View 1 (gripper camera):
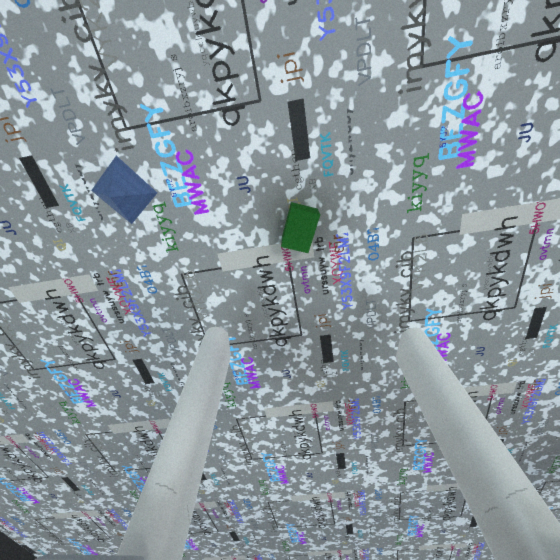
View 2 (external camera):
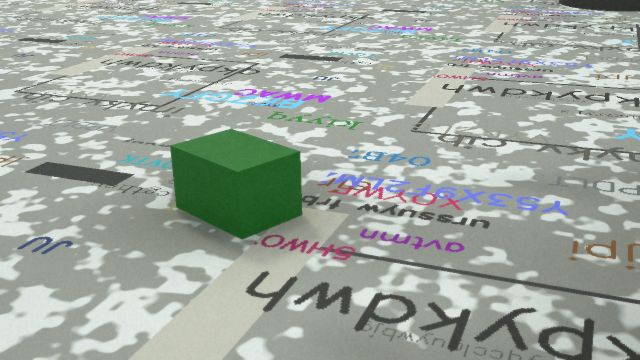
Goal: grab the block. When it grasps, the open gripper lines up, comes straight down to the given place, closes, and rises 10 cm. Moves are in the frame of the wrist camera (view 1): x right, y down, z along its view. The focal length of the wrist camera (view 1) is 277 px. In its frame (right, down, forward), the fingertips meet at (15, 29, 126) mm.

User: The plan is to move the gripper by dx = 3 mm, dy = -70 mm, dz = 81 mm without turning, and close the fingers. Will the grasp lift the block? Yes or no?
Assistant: Yes
